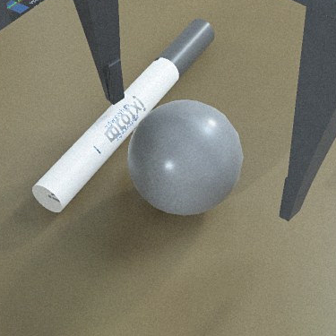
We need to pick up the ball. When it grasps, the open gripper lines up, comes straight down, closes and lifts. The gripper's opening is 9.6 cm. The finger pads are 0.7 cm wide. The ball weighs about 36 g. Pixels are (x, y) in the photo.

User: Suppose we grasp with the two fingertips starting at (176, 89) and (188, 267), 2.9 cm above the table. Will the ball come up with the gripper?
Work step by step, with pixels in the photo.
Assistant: Way in: clear.
The fingers overlap it by 1.9 cm from their tips.
Width at the pads: 4.6 cm
Once gripped, the pads press on it about 10° from head-on.
Weight: about 36 g
Center of mass: (185, 157), 0.2 cm horizontally from the middle of where it's gripped
The pads can hold that.
Answer: Yes
